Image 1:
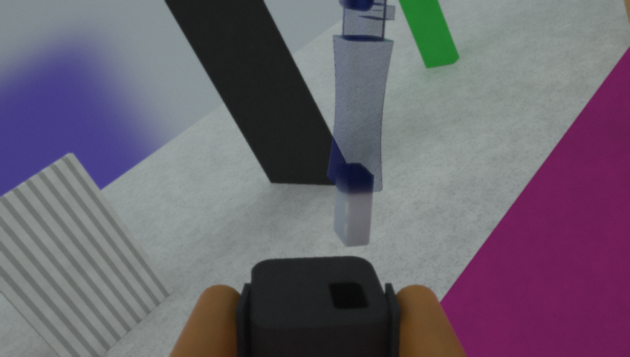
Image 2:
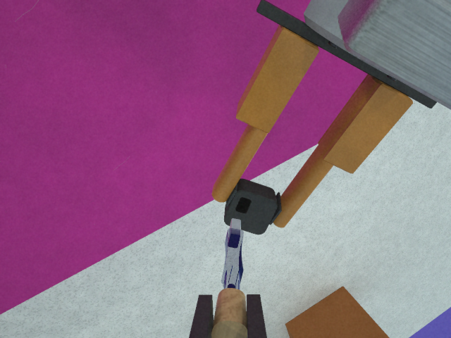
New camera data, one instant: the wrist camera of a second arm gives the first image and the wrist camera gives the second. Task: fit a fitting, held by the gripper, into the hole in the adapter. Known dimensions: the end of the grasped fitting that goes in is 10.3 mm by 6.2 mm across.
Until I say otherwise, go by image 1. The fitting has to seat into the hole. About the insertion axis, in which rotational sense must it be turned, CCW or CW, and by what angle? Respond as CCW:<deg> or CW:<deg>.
CW:9
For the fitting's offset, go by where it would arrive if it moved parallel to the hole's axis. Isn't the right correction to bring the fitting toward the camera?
Yes
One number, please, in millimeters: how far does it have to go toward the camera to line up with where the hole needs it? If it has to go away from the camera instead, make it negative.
+10.6 mm
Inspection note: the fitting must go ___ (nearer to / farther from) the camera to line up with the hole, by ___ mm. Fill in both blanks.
Nearer to, 10.6 mm
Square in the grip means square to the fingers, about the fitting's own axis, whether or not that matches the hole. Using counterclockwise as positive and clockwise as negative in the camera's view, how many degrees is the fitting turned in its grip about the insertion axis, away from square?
-12°
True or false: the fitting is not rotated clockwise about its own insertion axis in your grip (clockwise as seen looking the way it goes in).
False
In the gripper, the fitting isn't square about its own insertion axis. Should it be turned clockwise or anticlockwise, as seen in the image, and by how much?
anticlockwise, 12°
